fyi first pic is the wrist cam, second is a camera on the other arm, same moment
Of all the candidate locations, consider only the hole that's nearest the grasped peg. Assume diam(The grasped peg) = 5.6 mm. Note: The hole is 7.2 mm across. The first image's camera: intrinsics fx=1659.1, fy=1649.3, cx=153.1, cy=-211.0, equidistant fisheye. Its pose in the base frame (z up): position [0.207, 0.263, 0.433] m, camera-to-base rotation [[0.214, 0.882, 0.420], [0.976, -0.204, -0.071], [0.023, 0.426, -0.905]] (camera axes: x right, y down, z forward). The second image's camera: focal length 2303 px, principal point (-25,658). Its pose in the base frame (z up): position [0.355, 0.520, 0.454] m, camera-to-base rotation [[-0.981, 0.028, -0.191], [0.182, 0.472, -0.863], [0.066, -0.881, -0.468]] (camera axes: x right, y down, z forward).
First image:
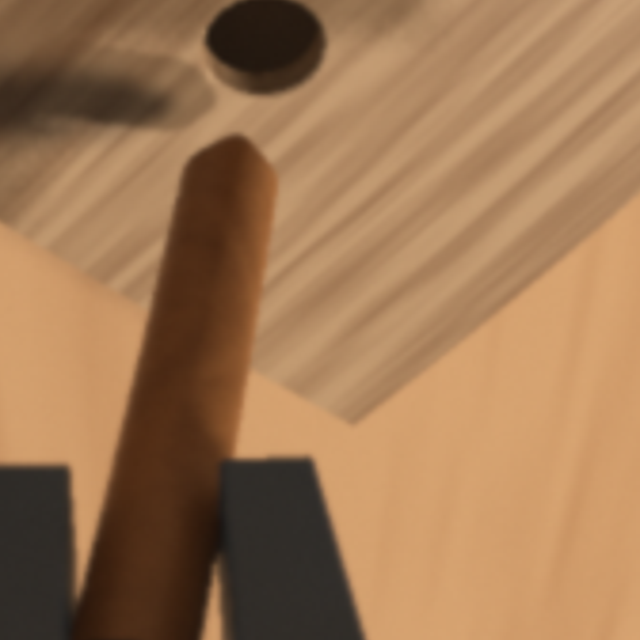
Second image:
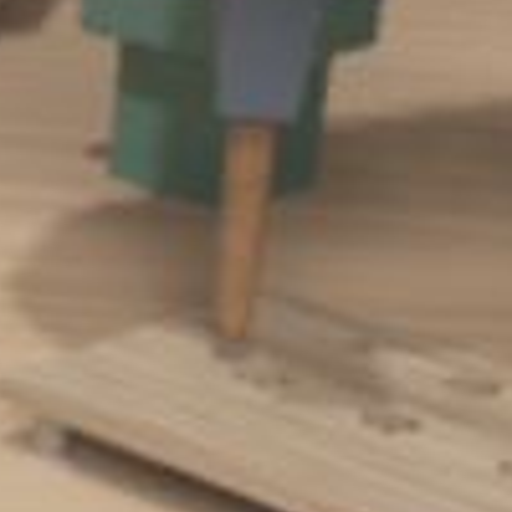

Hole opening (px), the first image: (263,47)
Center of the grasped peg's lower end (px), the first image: (236,147)
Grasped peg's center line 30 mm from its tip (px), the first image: (156,544)
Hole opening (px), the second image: (261,375)
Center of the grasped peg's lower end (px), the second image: (230,338)
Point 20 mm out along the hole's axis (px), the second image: (282,221)
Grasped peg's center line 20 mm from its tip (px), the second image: (246,176)
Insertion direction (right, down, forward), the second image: [-0.07, 0.88, 0.47]
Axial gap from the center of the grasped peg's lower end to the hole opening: 4 mm
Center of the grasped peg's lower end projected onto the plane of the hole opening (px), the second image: (226,368)
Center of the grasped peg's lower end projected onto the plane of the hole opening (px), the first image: (232,106)
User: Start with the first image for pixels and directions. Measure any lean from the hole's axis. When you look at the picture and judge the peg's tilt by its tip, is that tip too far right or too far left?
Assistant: The tip is too far right.
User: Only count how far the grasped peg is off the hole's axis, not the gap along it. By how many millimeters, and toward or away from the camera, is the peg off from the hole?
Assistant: 4 mm away from the camera.
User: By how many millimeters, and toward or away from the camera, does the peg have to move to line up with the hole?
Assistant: 4 mm toward the camera.
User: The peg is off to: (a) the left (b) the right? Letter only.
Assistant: a
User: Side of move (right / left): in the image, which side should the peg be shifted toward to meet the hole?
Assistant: Right
